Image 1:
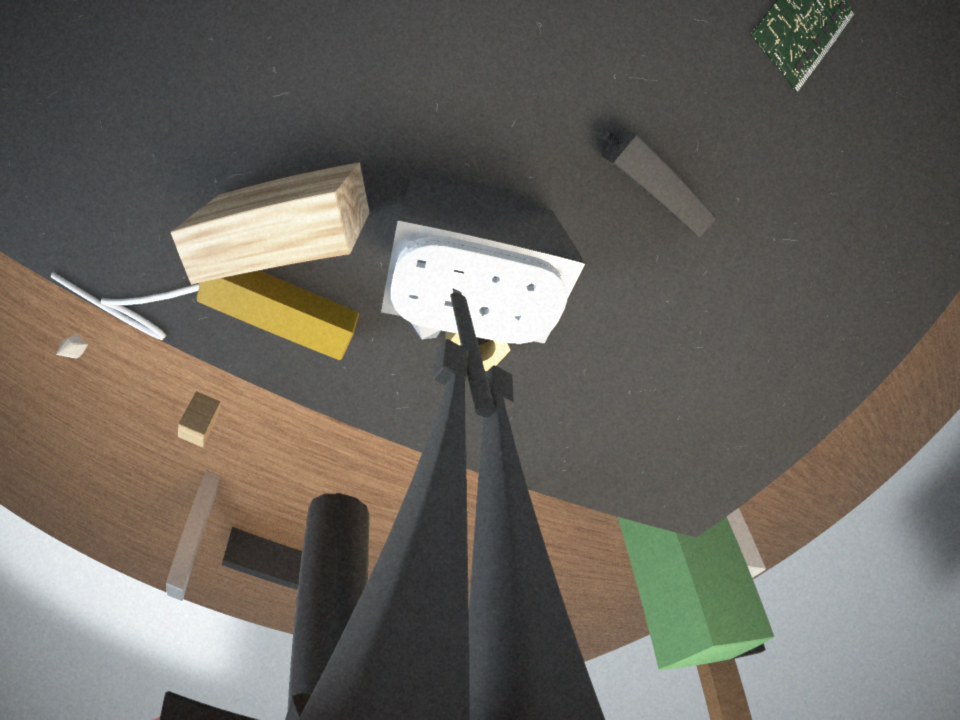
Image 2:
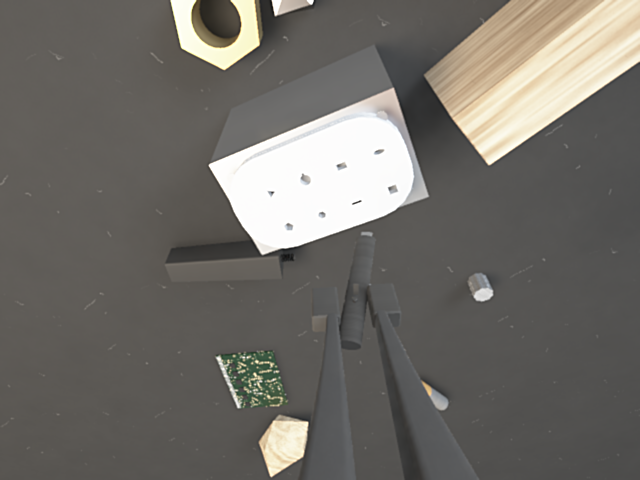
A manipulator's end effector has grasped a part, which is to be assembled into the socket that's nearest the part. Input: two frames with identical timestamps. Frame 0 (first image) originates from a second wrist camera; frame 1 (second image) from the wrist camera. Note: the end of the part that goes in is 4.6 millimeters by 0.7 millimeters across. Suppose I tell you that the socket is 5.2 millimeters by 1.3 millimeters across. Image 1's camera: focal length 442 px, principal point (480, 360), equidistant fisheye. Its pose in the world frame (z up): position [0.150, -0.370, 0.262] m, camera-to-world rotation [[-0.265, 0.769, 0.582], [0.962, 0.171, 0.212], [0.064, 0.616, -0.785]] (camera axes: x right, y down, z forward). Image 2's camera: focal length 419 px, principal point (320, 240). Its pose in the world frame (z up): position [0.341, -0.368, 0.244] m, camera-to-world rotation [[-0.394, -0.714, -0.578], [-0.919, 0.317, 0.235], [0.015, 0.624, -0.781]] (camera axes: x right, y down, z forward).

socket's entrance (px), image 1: (459, 271)
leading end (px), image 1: (456, 290)
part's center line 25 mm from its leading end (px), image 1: (466, 332)
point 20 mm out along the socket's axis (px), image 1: (458, 298)
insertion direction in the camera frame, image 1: [-0.03, -0.71, 0.70]
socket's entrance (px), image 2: (356, 202)
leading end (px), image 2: (366, 232)
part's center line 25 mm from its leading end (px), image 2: (360, 270)
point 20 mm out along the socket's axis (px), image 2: (358, 223)
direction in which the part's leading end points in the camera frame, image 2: [0.18, -0.57, 0.80]
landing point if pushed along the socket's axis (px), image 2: (364, 209)
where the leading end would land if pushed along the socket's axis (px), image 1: (457, 262)
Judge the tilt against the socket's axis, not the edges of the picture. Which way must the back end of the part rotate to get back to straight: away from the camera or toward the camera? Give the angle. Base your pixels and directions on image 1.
Toward the camera, 2°
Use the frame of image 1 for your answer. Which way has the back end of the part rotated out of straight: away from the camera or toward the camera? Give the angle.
Away from the camera, 2°
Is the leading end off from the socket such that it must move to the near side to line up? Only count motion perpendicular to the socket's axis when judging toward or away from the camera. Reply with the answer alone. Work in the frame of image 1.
no
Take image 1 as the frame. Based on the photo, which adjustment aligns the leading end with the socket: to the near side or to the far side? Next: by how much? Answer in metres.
far side, 0.0051 m
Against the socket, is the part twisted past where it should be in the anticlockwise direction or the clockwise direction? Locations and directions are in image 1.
clockwise
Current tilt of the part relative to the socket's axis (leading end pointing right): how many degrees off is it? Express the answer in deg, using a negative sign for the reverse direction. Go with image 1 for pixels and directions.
-9
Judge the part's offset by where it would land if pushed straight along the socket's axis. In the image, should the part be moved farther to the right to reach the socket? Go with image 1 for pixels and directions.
Yes
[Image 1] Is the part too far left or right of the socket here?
left
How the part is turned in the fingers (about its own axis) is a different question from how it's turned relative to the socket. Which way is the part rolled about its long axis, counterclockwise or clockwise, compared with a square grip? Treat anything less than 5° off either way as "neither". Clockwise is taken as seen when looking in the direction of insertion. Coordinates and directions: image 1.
neither
